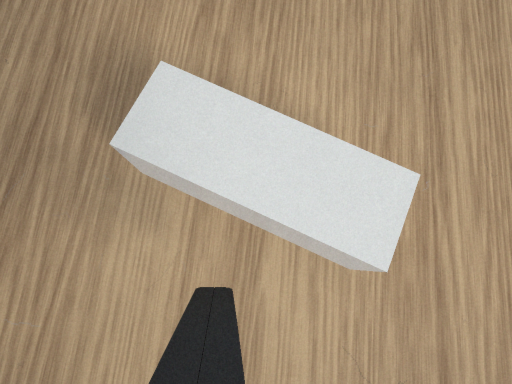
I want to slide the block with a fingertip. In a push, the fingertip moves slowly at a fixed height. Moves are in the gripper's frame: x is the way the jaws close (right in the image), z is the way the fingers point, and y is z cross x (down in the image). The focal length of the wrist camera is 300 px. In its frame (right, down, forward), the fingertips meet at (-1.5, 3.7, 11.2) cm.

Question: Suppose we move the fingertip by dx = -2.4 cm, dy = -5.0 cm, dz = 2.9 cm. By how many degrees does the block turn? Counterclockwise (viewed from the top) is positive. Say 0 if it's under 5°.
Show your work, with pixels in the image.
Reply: The push goes from (214, 291) to (164, 145).
In the image, it goes mostly up.
The center of mass is at (263, 173). Projected to the push's height, it's at (265, 164).
The push's line passes left of the center of mass.
Pushing up, left of the center of mass, turns it clockwise.
Answer: -12
